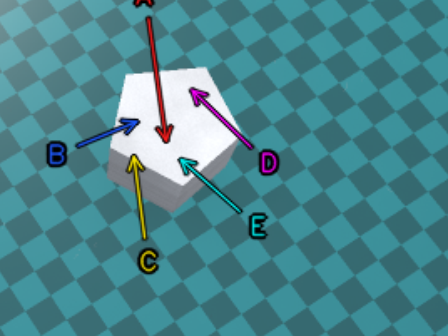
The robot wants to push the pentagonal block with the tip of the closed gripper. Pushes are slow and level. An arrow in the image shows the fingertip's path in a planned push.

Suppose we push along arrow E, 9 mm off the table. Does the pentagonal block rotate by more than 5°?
No.
